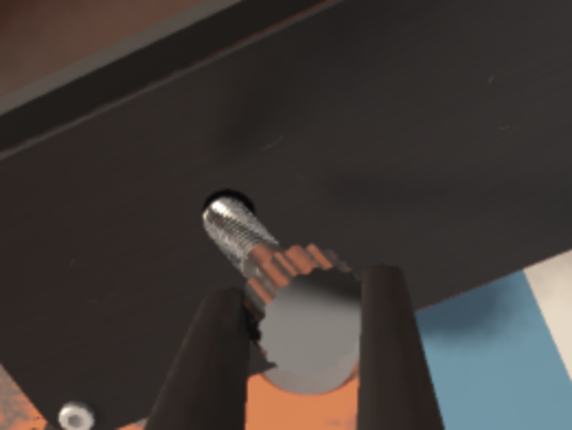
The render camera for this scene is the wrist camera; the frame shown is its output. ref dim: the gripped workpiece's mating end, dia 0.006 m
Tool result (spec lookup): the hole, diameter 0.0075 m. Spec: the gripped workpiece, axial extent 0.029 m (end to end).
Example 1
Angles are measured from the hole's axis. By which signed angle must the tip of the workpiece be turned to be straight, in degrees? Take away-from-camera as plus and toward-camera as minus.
-8.8°
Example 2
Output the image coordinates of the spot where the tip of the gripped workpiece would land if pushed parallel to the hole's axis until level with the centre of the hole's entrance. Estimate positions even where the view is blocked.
[230, 177]
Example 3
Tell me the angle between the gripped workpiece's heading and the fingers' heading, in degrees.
26.7°
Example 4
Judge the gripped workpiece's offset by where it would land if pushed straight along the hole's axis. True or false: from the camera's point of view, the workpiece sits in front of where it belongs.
True
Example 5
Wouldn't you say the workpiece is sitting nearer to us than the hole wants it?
Yes
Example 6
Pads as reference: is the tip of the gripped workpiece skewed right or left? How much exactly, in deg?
left, 26.7°
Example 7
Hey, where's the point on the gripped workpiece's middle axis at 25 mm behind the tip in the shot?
[300, 304]
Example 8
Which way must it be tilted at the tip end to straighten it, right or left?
right
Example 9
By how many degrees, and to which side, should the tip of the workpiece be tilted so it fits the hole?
25.4° to the right
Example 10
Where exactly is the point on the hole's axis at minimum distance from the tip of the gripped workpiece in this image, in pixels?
[222, 252]
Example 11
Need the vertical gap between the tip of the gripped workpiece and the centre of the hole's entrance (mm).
10.7 mm
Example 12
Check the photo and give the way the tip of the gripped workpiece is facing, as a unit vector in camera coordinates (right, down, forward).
[-0.45, -0.49, 0.74]
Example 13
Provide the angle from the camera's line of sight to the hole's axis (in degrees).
30.7°
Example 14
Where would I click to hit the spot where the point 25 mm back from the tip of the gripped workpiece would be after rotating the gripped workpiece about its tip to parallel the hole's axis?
[204, 325]
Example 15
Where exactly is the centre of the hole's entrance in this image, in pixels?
[229, 212]
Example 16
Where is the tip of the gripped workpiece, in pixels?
[223, 217]
